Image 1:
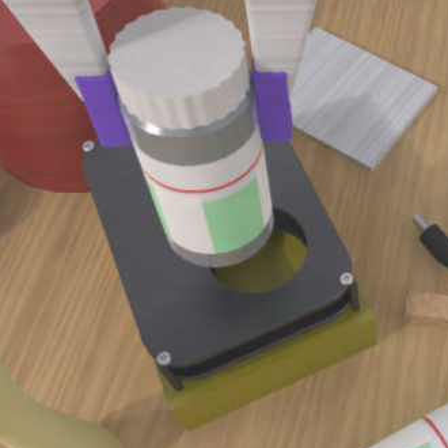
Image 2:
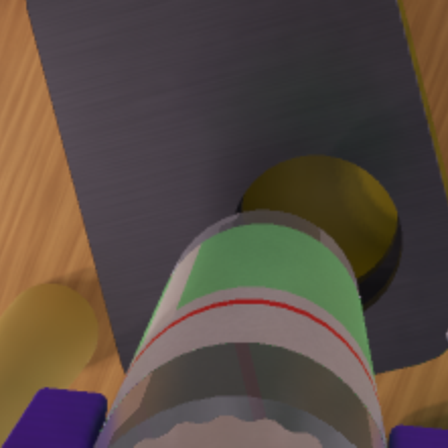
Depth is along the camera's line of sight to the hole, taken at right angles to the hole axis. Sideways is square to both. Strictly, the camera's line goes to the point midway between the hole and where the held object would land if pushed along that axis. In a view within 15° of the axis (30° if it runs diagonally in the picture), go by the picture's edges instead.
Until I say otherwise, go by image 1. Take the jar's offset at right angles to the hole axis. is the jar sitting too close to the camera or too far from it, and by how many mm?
too close to the camera, 0.9 mm
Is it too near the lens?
Yes
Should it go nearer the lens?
No
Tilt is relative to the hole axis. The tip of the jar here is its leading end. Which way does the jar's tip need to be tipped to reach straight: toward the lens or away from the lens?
Away from the lens, by 2.8°.
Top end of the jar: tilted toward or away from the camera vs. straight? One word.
away
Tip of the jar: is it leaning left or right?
Left.
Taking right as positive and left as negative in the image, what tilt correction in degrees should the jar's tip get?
4.3°
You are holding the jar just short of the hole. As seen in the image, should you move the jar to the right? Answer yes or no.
Yes
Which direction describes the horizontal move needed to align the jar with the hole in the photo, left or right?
Right
